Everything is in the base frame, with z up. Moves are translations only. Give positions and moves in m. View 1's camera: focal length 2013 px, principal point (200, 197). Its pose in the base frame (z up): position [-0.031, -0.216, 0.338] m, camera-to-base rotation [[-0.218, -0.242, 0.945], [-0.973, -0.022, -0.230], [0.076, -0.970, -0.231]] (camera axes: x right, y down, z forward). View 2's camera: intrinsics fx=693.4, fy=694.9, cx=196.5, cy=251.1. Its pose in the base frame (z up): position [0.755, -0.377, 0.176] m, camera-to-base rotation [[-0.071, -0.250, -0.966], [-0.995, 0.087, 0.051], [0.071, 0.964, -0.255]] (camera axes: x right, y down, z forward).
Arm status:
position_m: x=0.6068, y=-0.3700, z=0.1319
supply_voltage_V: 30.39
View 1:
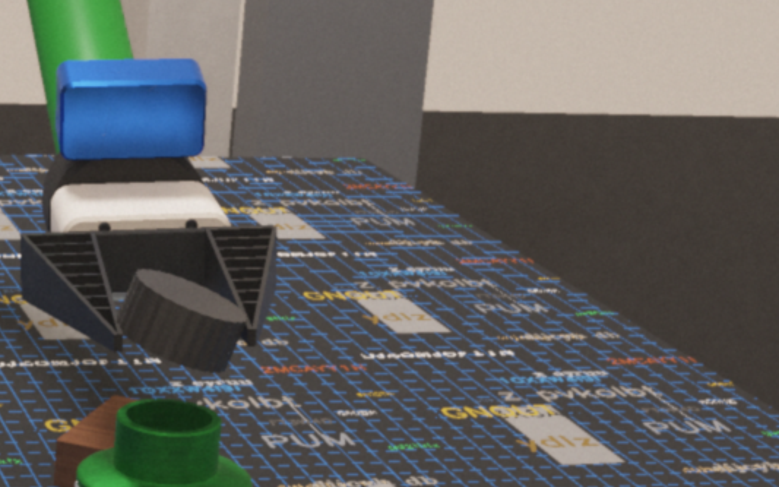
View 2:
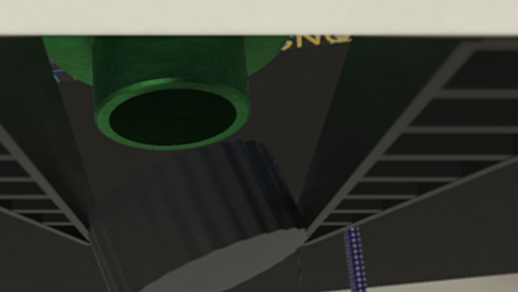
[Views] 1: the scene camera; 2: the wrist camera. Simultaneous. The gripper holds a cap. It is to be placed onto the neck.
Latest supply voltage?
30.39 V
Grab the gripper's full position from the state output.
x=0.6068, y=-0.3700, z=0.1319
